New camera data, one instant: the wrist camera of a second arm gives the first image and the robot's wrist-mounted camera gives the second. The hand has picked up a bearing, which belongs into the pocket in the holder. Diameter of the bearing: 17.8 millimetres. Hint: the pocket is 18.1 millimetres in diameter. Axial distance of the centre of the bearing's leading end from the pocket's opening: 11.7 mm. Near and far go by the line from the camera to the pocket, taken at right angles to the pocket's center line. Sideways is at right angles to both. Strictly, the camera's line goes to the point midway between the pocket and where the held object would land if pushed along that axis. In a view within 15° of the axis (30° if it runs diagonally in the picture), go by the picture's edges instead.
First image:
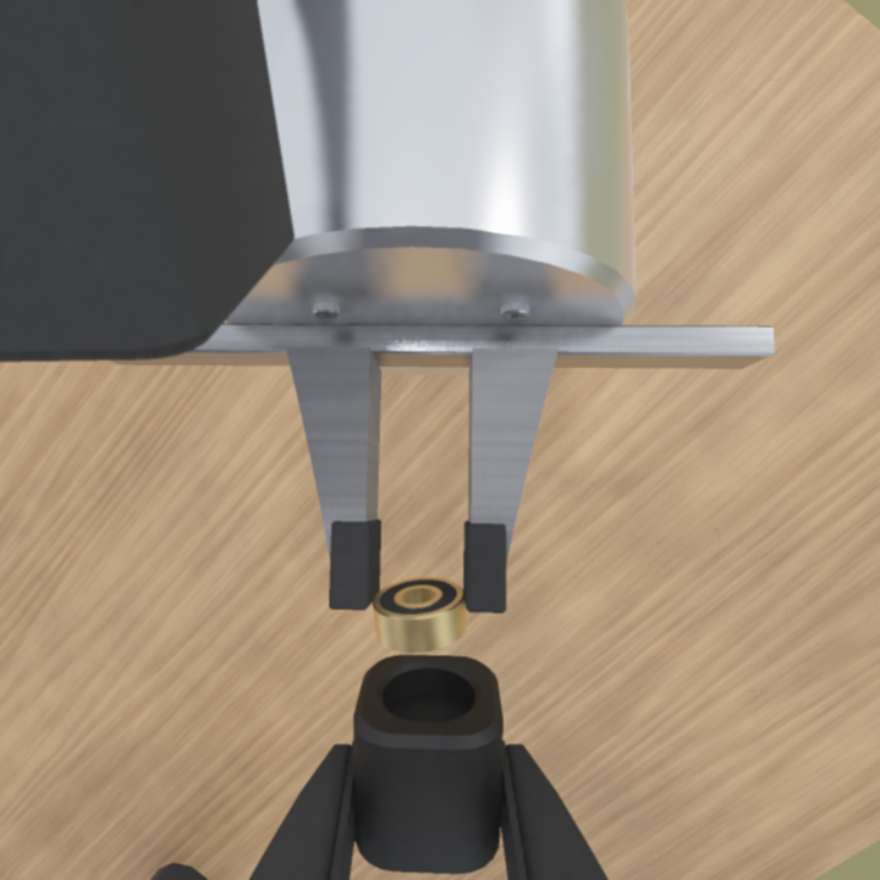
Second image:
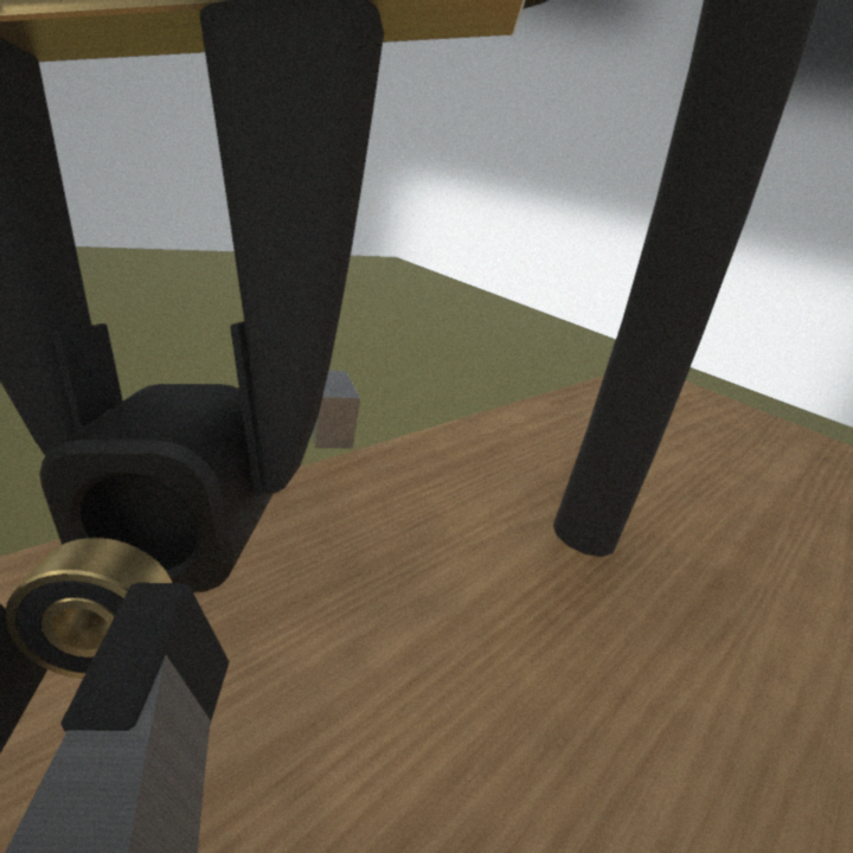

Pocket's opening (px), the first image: [428, 689]
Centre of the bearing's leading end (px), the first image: [421, 627]
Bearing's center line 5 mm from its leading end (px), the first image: [418, 604]
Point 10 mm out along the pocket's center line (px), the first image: [429, 641]
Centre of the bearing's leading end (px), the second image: [106, 592]
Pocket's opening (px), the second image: [136, 529]
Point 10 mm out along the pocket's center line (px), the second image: [98, 571]
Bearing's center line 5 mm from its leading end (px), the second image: [88, 619]
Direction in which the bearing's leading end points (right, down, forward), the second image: [-0.08, -0.40, 0.91]
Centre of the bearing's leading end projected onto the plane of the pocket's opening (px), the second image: [149, 540]
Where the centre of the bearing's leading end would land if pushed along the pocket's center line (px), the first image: [421, 682]
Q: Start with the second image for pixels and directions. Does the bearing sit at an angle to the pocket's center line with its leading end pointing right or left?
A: Left
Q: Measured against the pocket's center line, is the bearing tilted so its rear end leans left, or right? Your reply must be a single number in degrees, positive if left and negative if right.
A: -4
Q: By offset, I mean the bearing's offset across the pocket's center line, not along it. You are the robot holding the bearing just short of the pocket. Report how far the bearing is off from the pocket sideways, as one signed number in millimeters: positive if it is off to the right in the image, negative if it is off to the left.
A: +2.6 mm
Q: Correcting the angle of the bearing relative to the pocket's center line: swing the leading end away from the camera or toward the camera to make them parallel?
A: Toward
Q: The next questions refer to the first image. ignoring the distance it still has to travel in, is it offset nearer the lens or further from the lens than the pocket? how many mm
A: further from the lens, 2.2 mm
